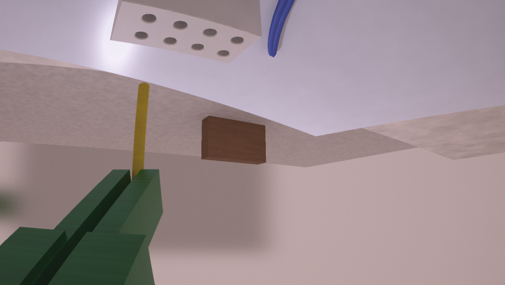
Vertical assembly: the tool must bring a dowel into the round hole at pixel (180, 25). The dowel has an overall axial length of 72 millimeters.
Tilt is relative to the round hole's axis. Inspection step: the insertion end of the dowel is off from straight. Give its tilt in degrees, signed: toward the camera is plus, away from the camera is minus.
3.0°
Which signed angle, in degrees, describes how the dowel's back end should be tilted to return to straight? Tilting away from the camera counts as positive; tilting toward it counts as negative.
-3.0°
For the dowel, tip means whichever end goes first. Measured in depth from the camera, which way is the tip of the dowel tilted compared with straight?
Toward the camera
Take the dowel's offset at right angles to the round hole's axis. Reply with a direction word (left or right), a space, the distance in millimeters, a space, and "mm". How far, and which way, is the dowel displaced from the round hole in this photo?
left 16.1 mm
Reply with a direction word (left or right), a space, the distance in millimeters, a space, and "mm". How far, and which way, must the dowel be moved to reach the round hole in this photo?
right 16.1 mm
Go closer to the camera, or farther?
Closer.
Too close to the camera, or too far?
Too far.
